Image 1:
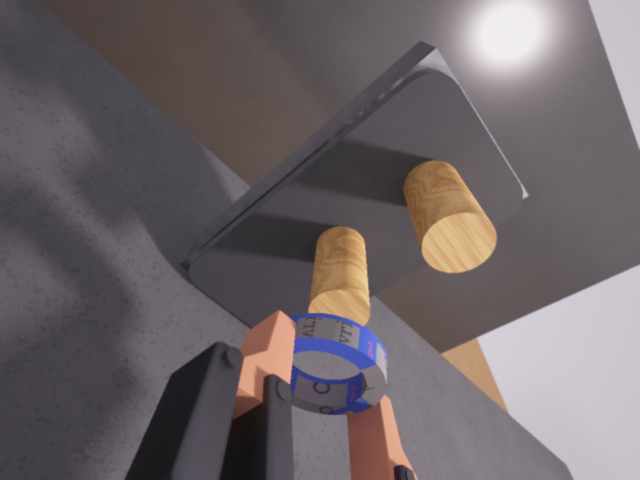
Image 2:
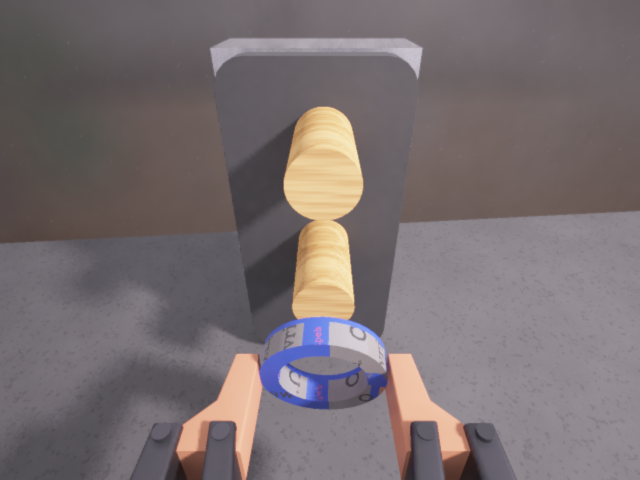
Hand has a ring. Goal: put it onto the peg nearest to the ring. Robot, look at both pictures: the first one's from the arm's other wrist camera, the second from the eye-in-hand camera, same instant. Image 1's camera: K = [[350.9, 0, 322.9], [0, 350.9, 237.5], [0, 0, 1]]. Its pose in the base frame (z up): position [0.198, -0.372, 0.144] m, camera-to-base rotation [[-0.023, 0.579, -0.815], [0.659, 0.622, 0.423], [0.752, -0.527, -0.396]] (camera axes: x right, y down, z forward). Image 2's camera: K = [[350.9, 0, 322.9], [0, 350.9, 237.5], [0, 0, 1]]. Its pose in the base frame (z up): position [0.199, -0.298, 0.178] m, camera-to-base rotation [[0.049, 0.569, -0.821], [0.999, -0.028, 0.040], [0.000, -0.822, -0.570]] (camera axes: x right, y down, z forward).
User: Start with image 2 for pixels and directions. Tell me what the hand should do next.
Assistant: Swing the ring's tail end 2° right and 5° closer to the camera, pivoting on its leading end. Shift the ring 5.9 mm closer to the camera. Then slide it straight on.

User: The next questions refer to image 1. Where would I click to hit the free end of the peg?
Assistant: (339, 313)

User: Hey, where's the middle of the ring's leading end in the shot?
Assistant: (325, 354)

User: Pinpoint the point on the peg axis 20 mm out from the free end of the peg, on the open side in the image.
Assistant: (338, 356)

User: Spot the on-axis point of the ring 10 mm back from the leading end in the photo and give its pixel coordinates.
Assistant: (321, 380)

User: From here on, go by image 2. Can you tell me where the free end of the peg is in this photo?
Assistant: (323, 307)

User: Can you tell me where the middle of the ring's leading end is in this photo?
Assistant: (324, 353)

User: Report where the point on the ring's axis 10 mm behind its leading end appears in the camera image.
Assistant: (323, 380)

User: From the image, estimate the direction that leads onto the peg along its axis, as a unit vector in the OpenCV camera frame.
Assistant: [0.00, -0.57, 0.82]

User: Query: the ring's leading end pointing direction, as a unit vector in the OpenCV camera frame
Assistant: [0.04, -0.64, 0.76]

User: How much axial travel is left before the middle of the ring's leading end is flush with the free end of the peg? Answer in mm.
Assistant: 15.9 mm

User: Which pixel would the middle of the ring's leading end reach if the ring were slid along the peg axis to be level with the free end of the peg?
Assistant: (324, 318)

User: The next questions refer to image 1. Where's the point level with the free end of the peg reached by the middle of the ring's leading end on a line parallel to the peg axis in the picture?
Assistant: (327, 320)

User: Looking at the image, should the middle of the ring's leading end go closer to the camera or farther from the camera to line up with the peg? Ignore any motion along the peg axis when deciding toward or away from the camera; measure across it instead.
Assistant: closer

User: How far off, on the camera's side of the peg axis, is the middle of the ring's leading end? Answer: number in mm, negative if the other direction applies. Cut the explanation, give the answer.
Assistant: -4.2
